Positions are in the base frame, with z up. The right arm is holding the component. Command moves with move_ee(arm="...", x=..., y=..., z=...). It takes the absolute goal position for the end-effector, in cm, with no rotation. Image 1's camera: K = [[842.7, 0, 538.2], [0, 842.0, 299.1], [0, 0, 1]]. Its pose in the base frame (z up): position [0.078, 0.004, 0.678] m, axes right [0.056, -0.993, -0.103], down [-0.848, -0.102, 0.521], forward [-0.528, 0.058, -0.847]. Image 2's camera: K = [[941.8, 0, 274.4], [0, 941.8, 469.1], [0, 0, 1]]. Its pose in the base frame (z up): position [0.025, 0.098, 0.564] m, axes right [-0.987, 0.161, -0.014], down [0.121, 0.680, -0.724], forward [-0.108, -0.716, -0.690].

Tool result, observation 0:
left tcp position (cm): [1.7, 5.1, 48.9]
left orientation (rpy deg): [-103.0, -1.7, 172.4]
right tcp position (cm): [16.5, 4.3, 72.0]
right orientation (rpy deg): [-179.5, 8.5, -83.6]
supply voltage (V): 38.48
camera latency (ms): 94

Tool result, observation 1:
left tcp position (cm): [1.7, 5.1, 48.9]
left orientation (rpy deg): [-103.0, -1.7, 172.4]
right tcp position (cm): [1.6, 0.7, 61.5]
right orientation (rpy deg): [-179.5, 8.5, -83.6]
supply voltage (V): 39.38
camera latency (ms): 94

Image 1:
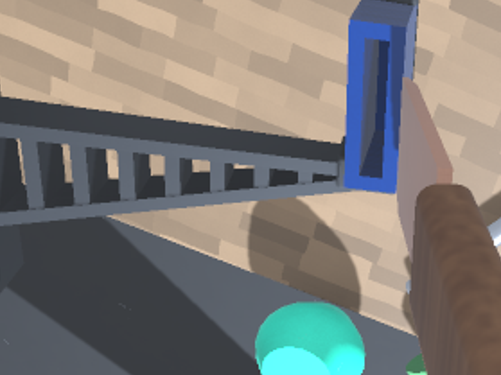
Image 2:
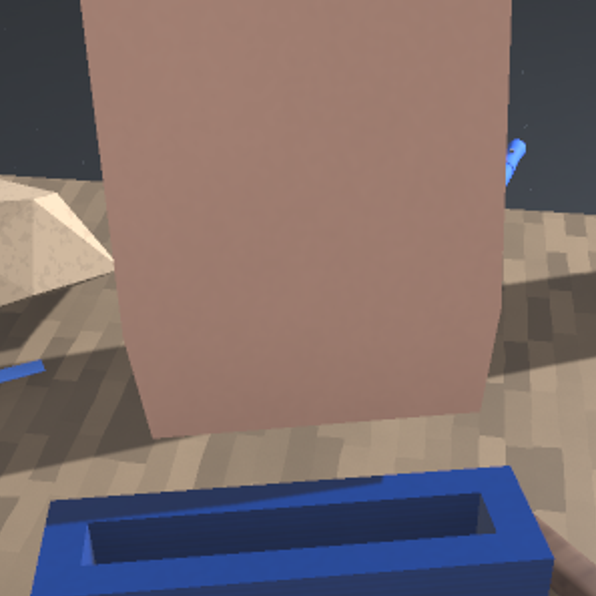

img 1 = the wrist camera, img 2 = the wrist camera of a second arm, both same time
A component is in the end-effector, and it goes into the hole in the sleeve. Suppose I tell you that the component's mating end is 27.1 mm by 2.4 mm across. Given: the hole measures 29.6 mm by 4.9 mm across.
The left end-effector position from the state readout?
[1.7, 5.1, 48.9]
